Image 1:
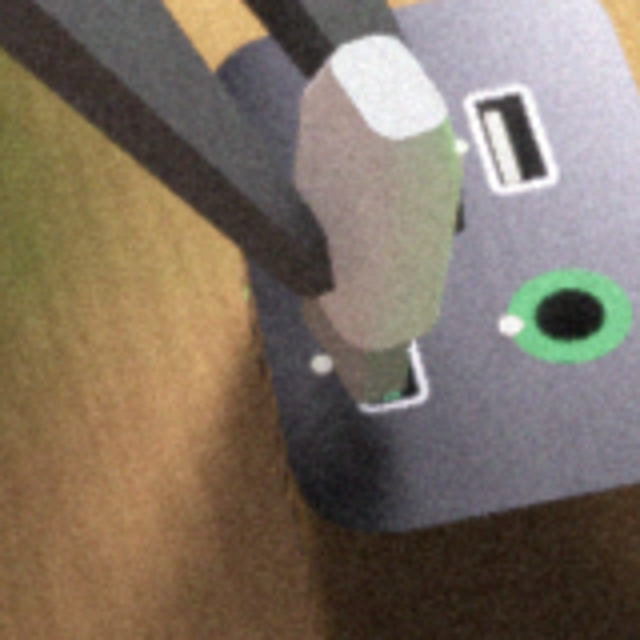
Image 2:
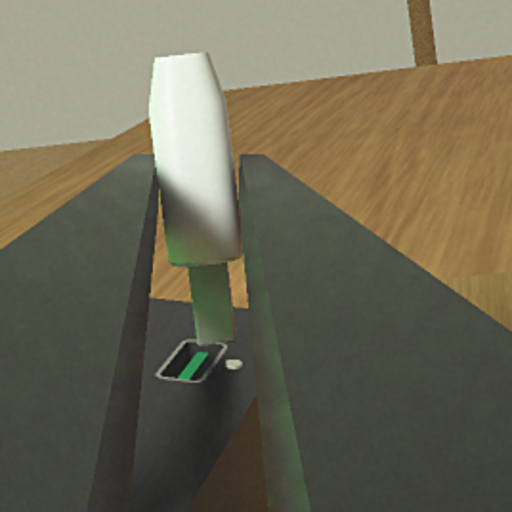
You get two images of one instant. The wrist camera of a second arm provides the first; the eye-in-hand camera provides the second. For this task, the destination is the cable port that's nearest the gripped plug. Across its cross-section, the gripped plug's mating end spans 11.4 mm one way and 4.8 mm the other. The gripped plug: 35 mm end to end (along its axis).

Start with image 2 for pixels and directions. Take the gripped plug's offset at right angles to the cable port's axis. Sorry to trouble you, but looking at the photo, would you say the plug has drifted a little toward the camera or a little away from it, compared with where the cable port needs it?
away
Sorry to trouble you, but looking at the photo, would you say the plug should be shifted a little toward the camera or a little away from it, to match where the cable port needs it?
toward
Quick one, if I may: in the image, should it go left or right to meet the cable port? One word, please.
left
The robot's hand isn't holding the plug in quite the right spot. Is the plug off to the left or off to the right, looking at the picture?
It's off to the right.
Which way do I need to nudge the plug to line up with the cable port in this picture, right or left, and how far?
Left, 3 mm
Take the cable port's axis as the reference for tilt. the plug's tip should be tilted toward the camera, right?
no
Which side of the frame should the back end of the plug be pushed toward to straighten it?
Right
